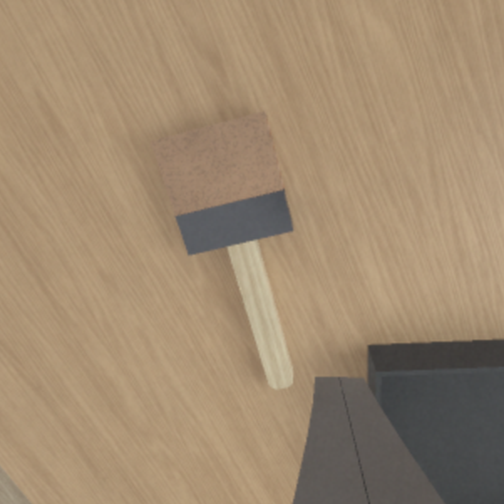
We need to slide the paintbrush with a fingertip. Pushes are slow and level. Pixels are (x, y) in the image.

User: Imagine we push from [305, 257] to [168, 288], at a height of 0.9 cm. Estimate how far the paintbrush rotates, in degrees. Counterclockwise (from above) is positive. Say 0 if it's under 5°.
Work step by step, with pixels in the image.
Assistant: In the image, it goes mostly left.
The center of mass is at [239, 232].
The push's line passes below the center of mass.
Pushing left, below the center of mass, turns it clockwise.
Answer: -47
